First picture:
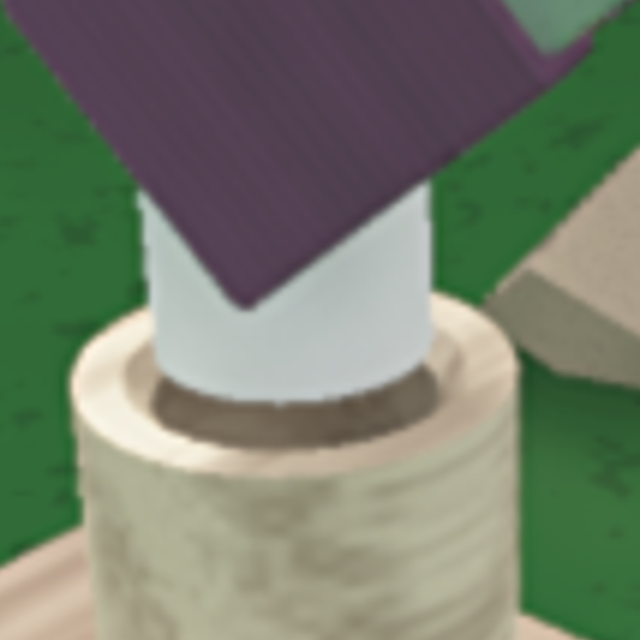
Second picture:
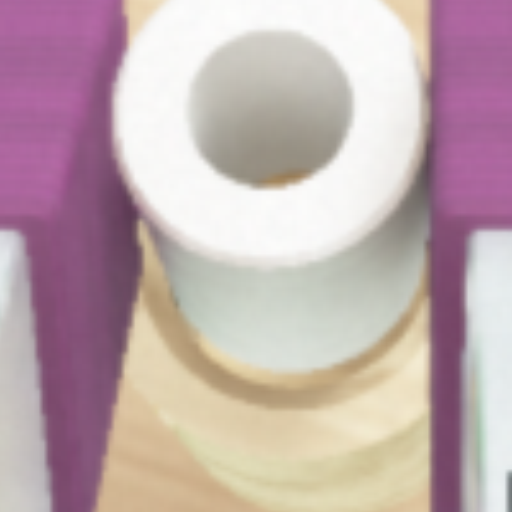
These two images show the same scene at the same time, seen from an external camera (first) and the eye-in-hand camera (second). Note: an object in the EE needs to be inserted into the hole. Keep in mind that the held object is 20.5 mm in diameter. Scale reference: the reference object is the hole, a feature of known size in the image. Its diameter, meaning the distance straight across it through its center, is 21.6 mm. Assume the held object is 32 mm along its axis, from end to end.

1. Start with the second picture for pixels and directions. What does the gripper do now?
It's lined up and straight, so slide it straight in.
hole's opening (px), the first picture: [293, 370]
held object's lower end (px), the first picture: [293, 342]
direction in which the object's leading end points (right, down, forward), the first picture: [0.06, 0.86, 0.50]
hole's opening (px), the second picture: [297, 245]
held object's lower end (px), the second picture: [295, 239]
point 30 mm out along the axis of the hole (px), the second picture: [263, 136]
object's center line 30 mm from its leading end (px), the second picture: [271, 116]
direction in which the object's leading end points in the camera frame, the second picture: [0.00, 0.44, 0.90]
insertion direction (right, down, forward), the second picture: [0.02, 0.42, 0.91]
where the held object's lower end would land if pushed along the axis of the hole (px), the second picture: [297, 246]
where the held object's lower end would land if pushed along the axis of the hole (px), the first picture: [294, 370]
